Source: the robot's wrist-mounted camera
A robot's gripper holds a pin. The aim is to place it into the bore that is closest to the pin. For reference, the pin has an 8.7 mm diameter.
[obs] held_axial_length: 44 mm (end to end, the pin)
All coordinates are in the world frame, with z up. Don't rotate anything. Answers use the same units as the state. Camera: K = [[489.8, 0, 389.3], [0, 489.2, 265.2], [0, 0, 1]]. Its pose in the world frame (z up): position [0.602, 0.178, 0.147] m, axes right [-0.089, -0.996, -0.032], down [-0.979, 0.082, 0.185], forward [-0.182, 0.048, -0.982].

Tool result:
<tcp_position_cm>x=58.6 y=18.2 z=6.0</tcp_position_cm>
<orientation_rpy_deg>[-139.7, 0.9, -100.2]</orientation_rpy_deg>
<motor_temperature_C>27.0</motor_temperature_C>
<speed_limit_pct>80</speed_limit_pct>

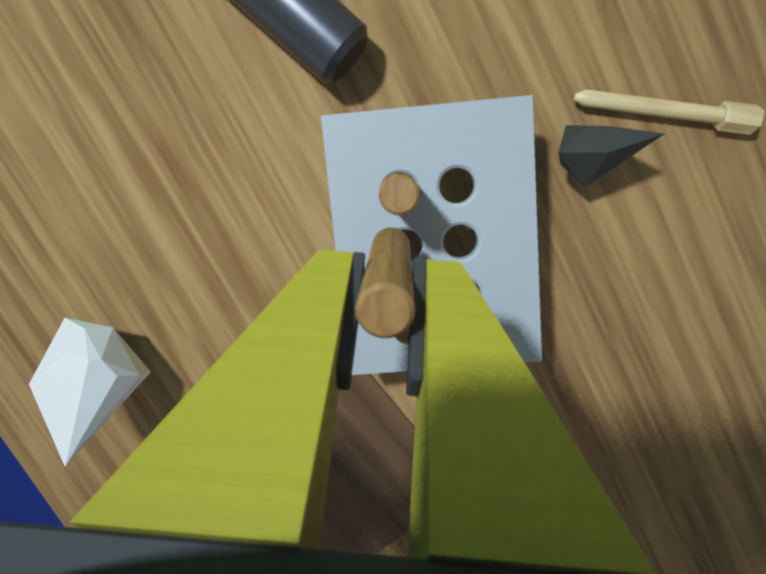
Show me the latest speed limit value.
80%
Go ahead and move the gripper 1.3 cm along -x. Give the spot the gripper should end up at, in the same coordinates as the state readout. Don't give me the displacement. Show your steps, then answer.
Now at x=58.6 y=18.2 z=6.0
Move by x=-1.3 y=0.0 z=0.0
x: 58.6 - 1.3 = 57.3
y: 18.2 + 0.0 = 18.2
z: 6.0 + 0.0 = 6.0
Answer: x=57.3 y=18.2 z=6.0
